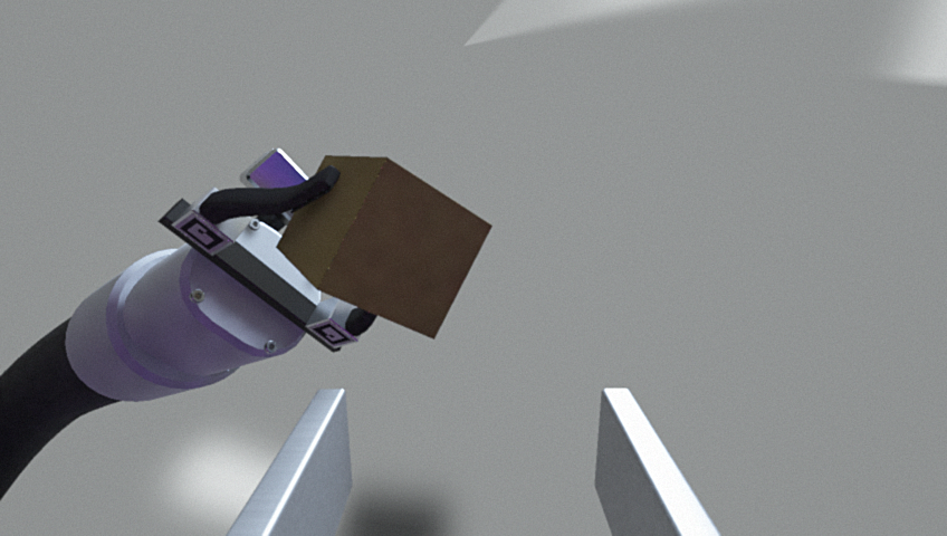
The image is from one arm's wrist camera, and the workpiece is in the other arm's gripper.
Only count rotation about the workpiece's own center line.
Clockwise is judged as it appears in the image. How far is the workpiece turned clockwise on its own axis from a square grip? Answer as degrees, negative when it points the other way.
-16
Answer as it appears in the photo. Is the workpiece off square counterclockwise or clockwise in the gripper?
Counterclockwise
